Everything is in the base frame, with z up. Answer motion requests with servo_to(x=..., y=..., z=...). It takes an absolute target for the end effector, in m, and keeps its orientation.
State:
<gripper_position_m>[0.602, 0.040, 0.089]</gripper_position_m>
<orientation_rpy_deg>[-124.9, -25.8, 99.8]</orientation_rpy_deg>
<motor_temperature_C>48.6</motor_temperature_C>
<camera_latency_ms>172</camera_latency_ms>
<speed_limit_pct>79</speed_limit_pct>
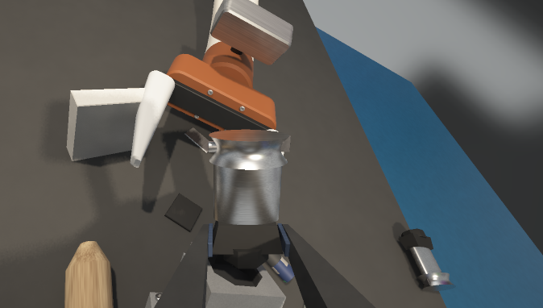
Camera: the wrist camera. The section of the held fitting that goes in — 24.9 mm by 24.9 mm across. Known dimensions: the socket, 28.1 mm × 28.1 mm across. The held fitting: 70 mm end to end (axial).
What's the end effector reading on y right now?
0.040
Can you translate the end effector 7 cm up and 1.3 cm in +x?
servo_to(x=0.615, y=0.040, z=0.159)
